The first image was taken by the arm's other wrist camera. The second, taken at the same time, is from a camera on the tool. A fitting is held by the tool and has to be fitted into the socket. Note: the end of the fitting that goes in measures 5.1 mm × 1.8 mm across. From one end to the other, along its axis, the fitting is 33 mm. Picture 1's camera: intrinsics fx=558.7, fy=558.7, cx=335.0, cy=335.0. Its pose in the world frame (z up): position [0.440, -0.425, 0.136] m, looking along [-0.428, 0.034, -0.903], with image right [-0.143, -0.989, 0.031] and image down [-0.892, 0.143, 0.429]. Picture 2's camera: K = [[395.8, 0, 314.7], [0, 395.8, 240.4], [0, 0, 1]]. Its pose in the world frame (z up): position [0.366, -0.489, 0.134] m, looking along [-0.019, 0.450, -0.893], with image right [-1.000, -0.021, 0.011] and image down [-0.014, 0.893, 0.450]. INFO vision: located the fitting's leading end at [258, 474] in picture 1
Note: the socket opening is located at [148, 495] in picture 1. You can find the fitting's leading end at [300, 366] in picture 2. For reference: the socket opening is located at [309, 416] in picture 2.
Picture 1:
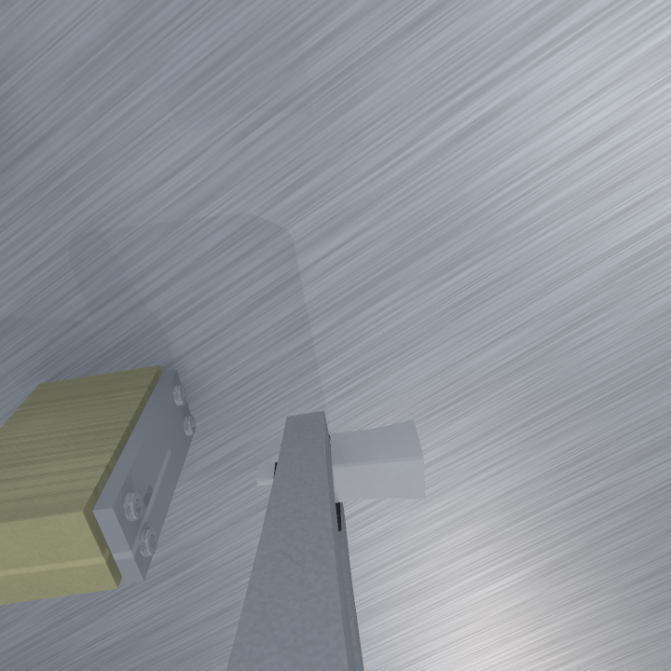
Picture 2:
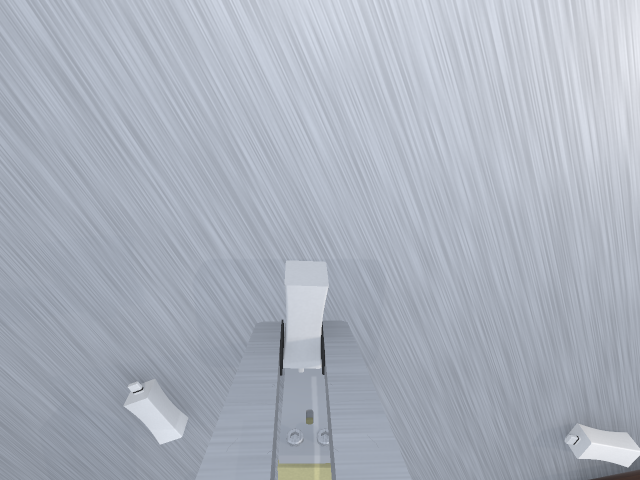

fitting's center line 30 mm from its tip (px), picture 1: [403, 460]
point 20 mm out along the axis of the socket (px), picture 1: [240, 481]
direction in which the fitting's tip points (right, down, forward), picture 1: [-0.99, 0.11, 0.02]
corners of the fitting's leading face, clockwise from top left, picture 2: [297, 360], [303, 360], [303, 372], [297, 372]
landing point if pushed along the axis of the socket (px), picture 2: [301, 421]
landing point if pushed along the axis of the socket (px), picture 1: [141, 491]
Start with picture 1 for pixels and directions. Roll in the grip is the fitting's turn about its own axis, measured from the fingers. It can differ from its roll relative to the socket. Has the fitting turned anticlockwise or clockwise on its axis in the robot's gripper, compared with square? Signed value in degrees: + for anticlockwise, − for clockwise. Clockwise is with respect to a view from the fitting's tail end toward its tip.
0
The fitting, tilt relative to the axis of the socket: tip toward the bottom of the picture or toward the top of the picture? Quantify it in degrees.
up, 2°
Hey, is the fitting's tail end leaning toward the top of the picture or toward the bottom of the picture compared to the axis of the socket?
down
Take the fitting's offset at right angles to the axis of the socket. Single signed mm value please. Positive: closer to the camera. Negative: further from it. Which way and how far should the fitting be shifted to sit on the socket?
-3.2
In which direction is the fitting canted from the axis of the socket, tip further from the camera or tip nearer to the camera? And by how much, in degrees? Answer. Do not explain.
nearer, 2°
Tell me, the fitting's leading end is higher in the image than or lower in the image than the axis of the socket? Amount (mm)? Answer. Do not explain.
higher, 0.9 mm
